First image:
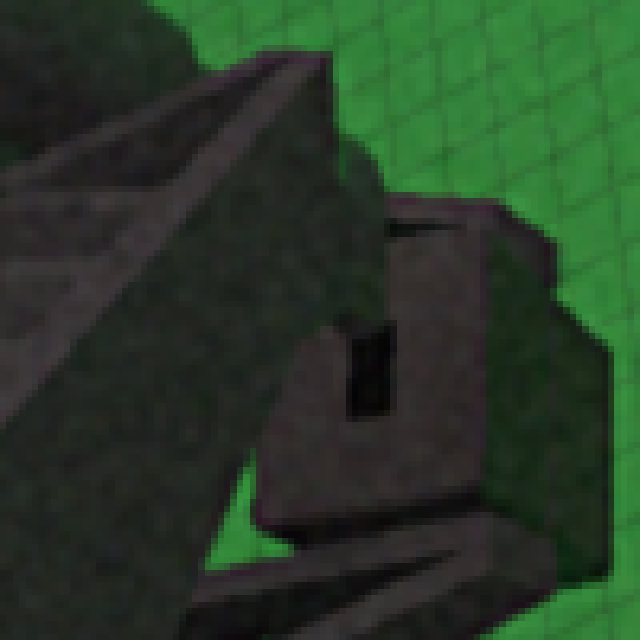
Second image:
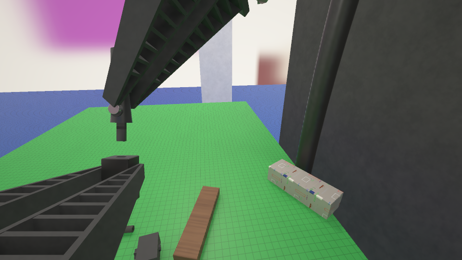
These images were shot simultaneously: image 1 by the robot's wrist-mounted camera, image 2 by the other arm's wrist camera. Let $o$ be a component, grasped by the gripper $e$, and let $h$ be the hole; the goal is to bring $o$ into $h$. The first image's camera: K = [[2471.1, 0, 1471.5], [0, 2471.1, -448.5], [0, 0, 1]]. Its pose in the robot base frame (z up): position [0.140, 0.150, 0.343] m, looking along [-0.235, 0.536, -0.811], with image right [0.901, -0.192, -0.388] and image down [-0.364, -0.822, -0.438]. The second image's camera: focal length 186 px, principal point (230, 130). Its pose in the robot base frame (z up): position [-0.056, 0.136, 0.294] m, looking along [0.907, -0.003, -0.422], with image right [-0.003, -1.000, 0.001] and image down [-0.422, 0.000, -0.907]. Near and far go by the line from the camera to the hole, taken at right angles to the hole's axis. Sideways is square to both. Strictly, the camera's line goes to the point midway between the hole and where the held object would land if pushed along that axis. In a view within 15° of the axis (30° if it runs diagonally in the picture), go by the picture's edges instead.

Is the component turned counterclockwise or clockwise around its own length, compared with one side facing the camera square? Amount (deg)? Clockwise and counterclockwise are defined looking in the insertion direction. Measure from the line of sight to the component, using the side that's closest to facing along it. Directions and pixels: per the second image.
Unclear from this view: probably between 51 deg clockwise and 2 deg clockwise. I'd look again from closer, or from another side.
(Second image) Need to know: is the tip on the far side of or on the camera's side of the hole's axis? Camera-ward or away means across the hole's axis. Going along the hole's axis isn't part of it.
Far side
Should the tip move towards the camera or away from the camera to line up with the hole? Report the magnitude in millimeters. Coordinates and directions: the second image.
3.2 mm towards
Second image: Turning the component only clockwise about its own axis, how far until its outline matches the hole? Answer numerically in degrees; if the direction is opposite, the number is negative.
2
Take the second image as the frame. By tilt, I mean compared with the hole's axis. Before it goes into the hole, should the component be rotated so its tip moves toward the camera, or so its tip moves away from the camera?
It should be rotated so its tip moves toward the camera.
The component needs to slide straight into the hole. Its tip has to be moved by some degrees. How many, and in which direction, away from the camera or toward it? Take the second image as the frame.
3 degrees, toward the camera.
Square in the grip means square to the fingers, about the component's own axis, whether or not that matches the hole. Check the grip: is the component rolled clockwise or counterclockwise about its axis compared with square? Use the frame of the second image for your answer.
Counterclockwise
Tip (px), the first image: (368, 291)
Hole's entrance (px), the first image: (371, 371)
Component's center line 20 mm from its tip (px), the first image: (193, 180)
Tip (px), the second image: (121, 141)
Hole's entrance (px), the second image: (121, 156)
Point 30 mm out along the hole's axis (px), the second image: (120, 104)
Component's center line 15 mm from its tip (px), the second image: (121, 115)
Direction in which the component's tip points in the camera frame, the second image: [-0.03, 1.00, 0.06]
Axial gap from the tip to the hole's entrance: 8.8 mm
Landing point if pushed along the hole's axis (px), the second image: (121, 156)
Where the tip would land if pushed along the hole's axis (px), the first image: (425, 337)
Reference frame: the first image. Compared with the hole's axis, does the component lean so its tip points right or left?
Right
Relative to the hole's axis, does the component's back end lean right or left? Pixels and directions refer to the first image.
Left
